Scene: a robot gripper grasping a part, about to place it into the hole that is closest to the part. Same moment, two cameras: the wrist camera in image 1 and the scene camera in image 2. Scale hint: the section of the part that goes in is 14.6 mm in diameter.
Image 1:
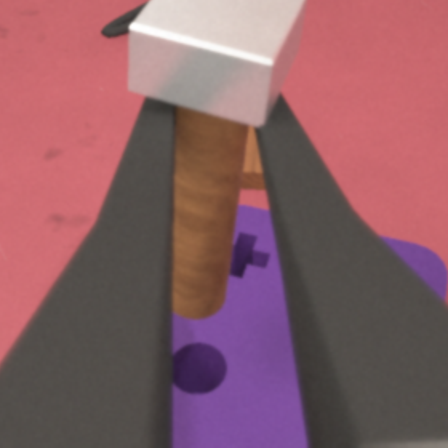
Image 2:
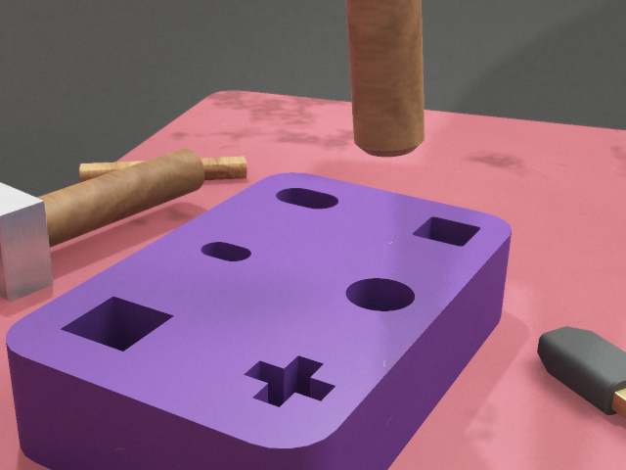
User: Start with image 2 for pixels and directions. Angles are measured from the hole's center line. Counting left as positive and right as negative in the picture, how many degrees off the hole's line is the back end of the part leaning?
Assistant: 5.6°
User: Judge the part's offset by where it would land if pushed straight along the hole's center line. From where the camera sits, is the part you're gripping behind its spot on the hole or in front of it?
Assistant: Behind
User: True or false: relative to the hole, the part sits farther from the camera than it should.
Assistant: True
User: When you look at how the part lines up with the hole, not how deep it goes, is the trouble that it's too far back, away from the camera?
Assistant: Yes
